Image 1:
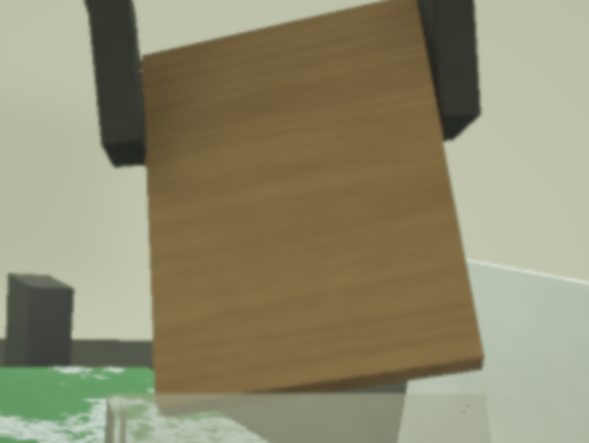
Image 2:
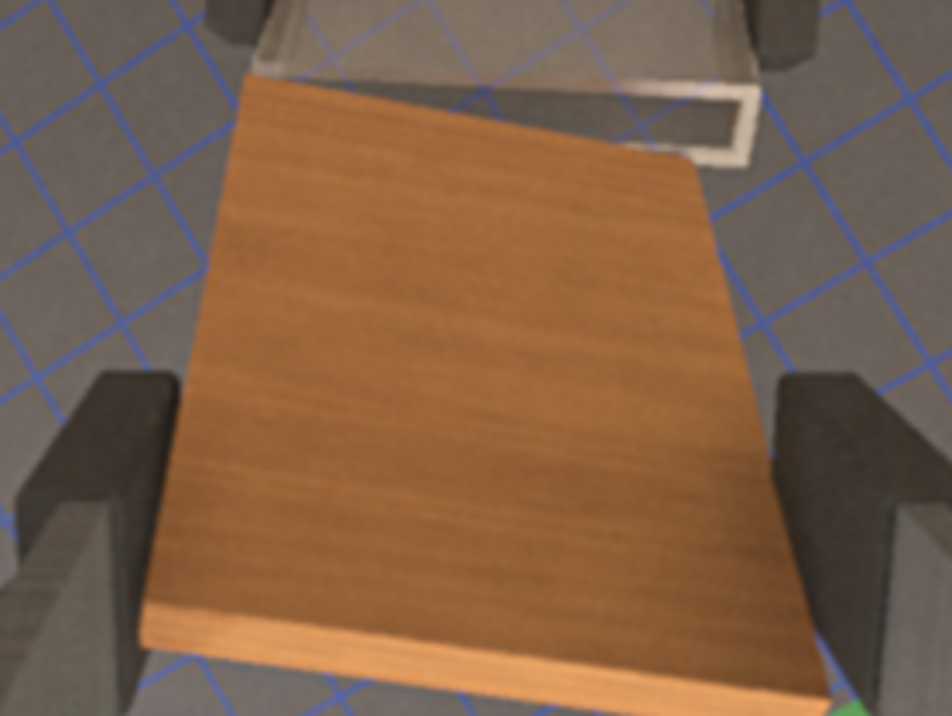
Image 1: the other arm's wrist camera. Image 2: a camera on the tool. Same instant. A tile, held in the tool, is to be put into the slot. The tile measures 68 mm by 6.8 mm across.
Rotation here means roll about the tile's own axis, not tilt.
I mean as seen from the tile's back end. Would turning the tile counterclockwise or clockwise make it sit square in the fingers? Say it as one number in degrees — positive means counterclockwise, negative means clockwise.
12
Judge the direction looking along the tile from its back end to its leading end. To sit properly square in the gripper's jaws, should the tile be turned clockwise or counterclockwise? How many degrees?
Counterclockwise, 12°
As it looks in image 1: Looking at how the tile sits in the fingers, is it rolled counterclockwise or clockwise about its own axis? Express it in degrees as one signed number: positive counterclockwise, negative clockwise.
12
